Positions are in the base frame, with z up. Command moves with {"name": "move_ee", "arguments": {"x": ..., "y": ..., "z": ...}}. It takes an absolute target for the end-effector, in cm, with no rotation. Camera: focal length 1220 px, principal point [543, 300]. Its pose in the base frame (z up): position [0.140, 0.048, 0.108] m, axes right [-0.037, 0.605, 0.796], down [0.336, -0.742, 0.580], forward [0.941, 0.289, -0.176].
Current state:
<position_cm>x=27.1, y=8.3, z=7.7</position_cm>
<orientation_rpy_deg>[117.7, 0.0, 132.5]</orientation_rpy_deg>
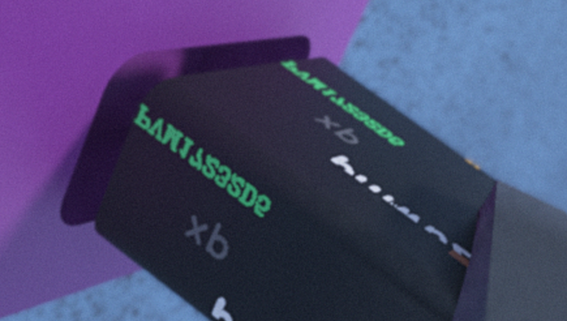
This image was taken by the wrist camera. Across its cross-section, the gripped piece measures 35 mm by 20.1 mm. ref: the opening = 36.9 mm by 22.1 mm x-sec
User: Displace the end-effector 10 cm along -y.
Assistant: {"name": "move_ee", "arguments": {"x": 27.1, "y": -1.7, "z": 7.7}}
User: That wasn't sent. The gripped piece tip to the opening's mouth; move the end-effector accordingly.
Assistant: {"name": "move_ee", "arguments": {"x": 27.1, "y": 8.3, "z": 7.4}}
